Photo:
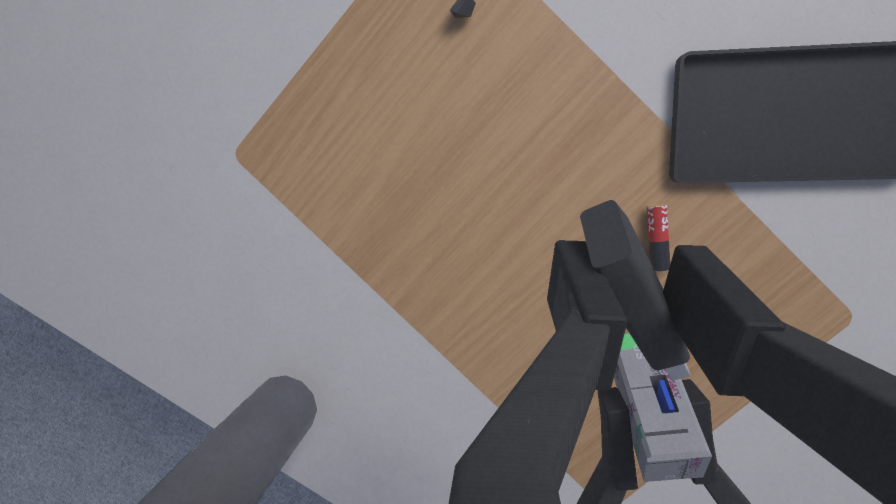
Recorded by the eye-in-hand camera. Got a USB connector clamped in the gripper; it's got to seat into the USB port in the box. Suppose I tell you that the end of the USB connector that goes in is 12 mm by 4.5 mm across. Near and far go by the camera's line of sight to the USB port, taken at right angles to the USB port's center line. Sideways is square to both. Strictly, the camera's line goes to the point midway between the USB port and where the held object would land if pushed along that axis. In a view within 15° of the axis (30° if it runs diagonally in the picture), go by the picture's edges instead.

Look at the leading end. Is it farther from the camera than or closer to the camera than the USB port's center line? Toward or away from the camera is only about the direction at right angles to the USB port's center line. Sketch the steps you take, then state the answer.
Leading end at (674, 357), USB port at (663, 393)
Gap along the axis ≈ 28.1 mm
Pushed straight in, it lands at (662, 410)
Its miss has a component of 16.9 px closer to the camera
Scale that way ≈ 3.01 px/mm
Offset = 16.9 / 3.01 = 5.6 mm
Final answer: closer
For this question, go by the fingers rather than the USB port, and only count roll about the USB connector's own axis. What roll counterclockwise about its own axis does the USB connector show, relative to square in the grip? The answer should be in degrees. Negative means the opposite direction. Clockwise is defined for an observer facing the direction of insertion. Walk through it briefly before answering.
Across its leading end, its midline runs from (665, 360) to (683, 355)
Square in the fingers, that would run from (665, 359) to (683, 355)
So it's rolled about 0°
Final answer: 0
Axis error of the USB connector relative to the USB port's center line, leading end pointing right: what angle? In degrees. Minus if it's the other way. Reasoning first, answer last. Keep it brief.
Leading end at (674, 357)
50 mm back along its center line: (604, 232)
If it were straight, that would be at (707, 204)
The difference has a component of 93.5 px left
At about 5.83 px/mm, that's 93.5 / 5.83 = 16.0 mm
Its tail end leans asin(16.0 / 50) = 19° that way, so its leading end points right
Final answer: 19
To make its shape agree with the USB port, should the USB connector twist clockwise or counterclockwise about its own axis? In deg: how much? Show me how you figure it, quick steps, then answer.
Across its leading end, its midline runs from (665, 360) to (683, 355)
Matched to the USB port, that would run from (665, 360) to (683, 354)
So it's rolled about 2° clockwise
Final answer: 2 deg counterclockwise
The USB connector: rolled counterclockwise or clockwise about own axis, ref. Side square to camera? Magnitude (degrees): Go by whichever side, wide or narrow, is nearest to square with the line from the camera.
9 deg clockwise
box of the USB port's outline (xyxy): [649, 374, 679, 413]
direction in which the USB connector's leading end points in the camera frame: [0.54, 0.60, 0.59]
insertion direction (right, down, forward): [0.20, 0.70, 0.68]
